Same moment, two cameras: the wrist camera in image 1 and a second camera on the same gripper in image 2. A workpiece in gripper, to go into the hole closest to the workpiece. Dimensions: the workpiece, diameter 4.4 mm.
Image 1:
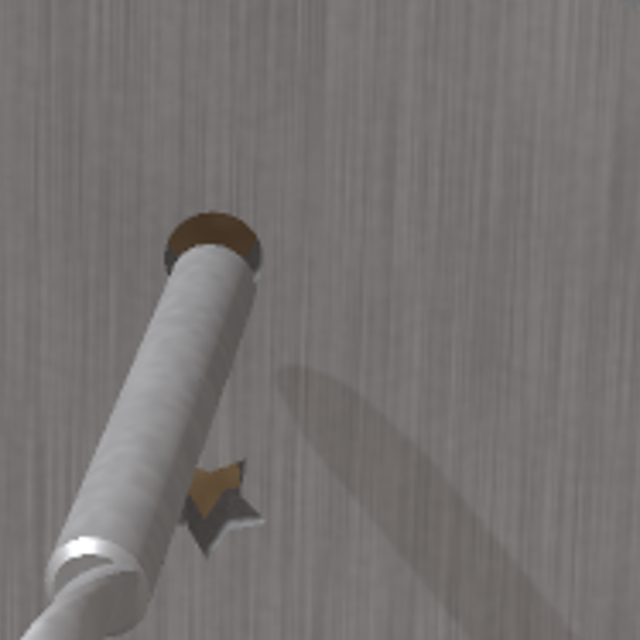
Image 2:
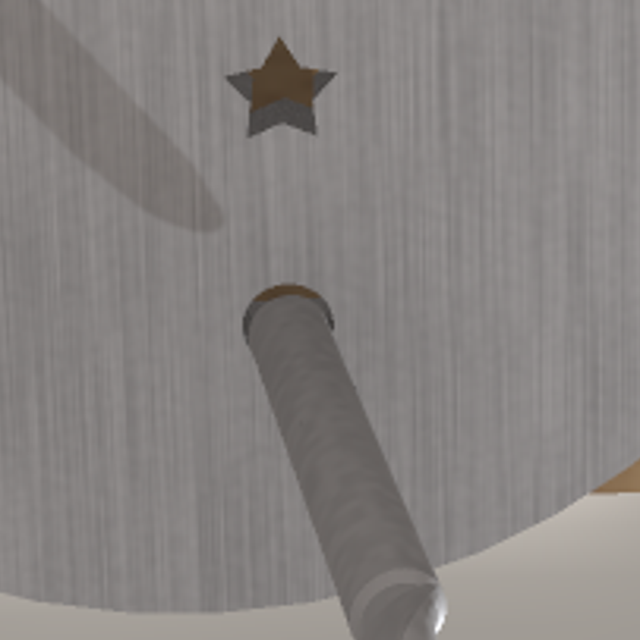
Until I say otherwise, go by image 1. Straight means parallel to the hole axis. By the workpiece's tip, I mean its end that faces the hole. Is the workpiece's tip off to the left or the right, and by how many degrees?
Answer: The right, 11°
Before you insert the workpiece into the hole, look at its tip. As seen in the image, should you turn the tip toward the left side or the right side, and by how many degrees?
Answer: The left side, 11 degrees
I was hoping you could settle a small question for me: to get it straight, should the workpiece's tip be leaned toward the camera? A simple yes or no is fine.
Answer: Yes
